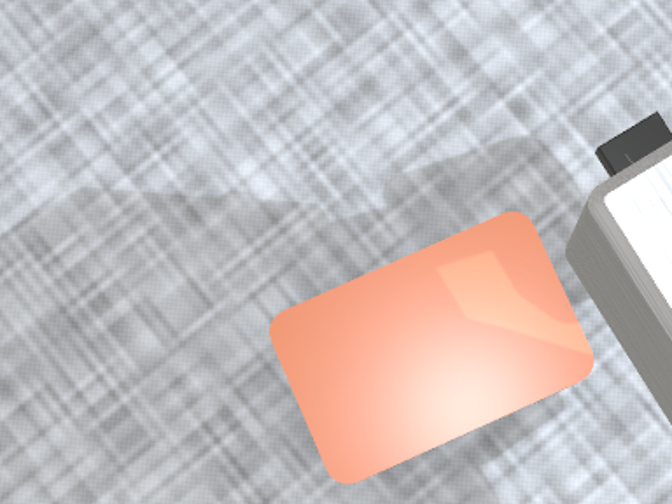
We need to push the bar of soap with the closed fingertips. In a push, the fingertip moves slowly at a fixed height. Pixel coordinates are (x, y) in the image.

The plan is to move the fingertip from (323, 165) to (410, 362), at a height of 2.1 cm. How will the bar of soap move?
It slides, and turns counterclockwise by about 20° (seen from above).
